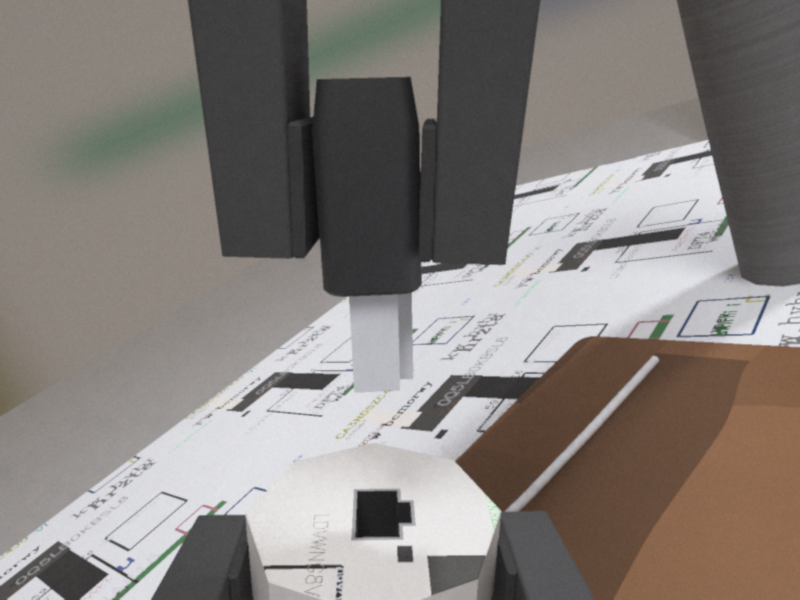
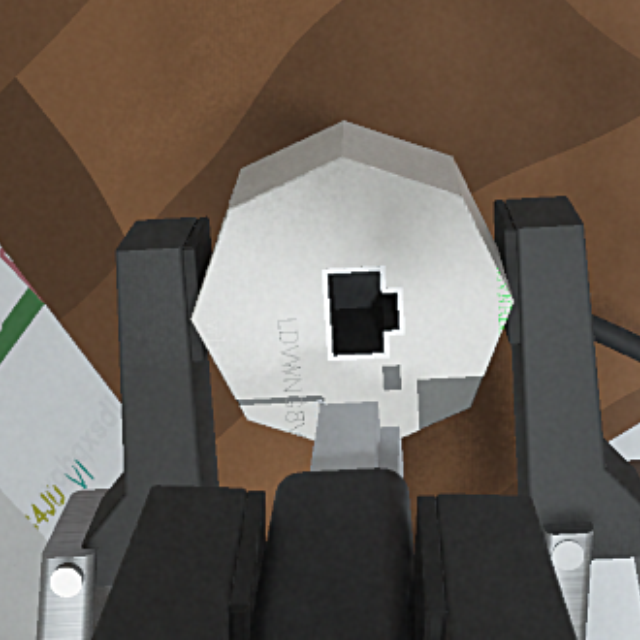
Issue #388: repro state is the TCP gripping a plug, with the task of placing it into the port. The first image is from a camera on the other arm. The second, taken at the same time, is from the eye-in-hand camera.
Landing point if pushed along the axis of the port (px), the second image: (355, 335)
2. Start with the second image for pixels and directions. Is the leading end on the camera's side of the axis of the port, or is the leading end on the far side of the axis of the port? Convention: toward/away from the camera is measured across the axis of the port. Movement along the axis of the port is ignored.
Far side
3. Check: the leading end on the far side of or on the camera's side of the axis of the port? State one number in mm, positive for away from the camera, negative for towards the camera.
3
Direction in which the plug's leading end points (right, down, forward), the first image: [0.03, 0.94, 0.34]
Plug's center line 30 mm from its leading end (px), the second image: (336, 631)
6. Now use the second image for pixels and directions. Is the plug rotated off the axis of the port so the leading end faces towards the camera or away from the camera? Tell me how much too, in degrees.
Towards, 1°
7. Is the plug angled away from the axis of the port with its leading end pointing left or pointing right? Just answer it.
Right
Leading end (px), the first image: (376, 374)
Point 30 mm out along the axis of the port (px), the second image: (354, 431)
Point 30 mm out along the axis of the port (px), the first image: (378, 353)
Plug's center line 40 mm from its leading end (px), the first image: (364, 98)
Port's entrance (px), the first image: (377, 513)
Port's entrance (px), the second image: (356, 313)
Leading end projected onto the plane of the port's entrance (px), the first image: (375, 525)
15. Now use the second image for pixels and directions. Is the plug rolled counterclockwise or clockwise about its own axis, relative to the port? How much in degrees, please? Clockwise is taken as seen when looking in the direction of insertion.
Counterclockwise, 1°
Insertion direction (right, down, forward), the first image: [-0.02, 0.94, 0.33]
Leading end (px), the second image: (353, 447)
